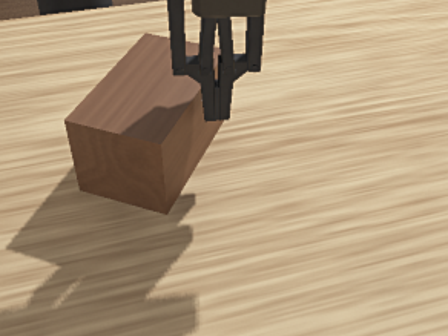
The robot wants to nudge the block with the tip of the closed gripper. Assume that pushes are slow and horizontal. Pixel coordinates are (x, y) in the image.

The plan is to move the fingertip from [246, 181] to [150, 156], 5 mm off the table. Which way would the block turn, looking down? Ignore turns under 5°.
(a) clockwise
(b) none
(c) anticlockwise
a

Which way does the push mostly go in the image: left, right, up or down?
left
